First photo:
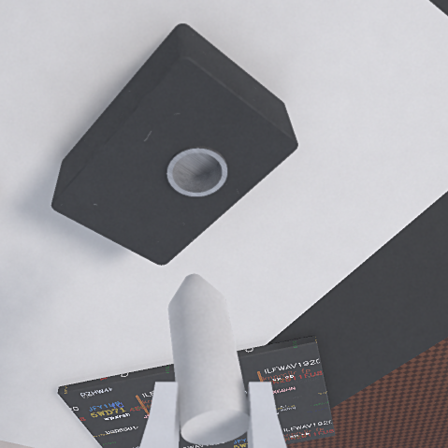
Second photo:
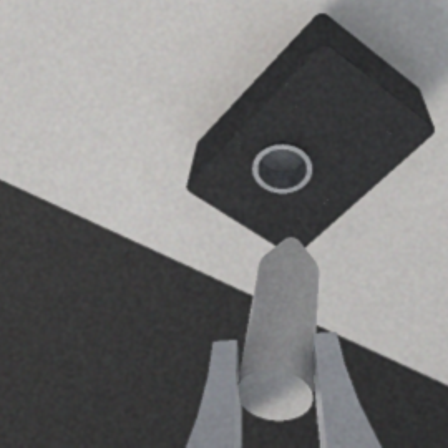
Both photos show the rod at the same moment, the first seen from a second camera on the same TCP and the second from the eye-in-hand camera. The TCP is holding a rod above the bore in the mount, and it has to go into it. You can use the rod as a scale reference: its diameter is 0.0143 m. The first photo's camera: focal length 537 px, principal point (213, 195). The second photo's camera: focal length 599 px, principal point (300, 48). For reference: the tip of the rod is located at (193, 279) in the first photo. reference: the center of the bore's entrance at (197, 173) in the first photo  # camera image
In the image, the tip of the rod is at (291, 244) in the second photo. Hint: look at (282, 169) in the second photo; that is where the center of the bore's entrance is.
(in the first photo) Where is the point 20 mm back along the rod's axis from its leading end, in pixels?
(203, 346)
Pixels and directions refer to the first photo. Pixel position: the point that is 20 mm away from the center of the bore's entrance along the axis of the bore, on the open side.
(200, 217)
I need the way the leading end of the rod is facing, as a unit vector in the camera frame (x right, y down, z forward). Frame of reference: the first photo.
[-0.15, -0.64, 0.75]
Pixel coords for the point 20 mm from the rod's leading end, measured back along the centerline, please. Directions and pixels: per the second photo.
(284, 311)
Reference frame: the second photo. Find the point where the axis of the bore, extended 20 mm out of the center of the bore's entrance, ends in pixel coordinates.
(281, 214)
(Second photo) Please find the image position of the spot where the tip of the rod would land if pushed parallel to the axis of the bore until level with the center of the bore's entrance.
(291, 154)
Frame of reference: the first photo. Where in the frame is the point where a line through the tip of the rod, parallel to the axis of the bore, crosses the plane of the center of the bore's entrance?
(188, 188)
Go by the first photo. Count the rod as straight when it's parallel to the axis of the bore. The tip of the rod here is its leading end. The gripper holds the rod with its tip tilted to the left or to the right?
The tip is tilted to the left.
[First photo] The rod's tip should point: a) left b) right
b
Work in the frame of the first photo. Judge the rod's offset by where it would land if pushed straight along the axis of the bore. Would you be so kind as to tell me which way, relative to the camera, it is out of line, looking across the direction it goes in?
Away from the camera
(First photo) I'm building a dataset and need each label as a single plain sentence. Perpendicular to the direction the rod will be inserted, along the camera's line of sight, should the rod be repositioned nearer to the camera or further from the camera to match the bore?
It should be repositioned nearer to the camera.
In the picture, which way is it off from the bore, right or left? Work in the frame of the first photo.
left
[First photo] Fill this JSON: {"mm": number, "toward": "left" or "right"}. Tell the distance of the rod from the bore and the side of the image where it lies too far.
{"mm": 3, "toward": "left"}
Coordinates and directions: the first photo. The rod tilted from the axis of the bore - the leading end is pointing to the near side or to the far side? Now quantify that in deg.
1 degree to the near side
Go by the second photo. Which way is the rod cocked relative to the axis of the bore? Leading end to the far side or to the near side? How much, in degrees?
1 degree to the far side
